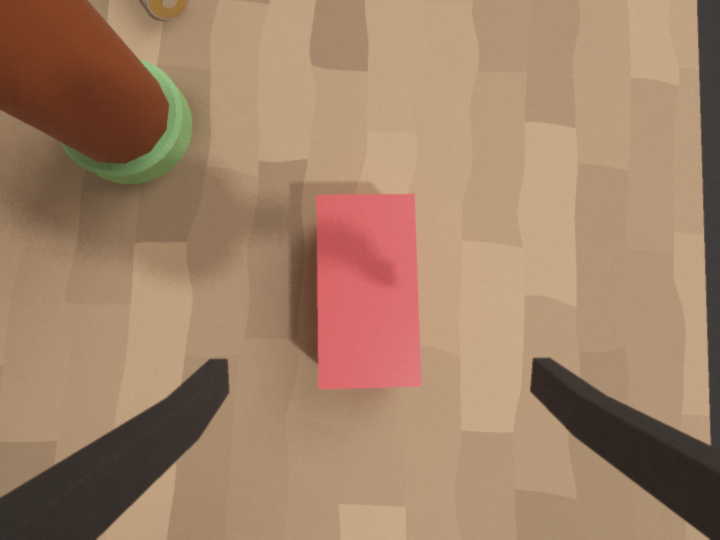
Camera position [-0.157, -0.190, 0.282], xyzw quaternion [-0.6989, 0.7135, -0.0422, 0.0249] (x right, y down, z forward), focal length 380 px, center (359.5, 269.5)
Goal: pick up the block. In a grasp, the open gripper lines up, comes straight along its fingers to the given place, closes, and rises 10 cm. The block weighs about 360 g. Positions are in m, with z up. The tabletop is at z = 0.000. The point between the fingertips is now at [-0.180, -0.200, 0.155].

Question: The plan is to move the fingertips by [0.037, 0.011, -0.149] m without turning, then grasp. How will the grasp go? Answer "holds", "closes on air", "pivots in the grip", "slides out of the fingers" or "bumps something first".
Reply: holds

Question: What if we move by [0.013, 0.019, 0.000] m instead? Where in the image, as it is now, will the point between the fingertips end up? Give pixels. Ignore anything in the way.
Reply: [322, 336]

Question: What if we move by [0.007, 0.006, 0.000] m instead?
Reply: [363, 354]

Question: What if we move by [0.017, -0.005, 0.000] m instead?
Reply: [393, 324]

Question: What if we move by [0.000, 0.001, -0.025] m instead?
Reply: [373, 363]

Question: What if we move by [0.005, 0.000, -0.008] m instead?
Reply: [379, 357]

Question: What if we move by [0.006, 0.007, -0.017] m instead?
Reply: [357, 352]

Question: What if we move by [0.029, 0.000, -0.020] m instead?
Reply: [375, 288]

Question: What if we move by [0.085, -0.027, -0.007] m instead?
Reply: [446, 133]
